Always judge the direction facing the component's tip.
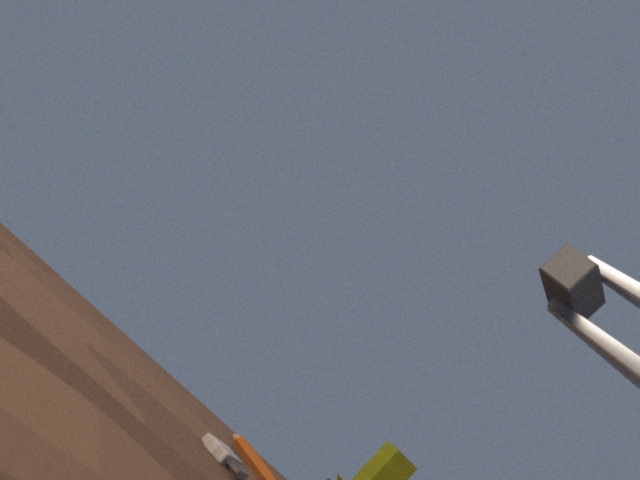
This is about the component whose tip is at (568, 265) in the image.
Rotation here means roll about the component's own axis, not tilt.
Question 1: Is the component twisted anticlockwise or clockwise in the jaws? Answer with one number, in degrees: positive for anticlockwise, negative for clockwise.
-7
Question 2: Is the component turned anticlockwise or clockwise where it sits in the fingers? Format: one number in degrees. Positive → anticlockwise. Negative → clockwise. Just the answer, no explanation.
-7
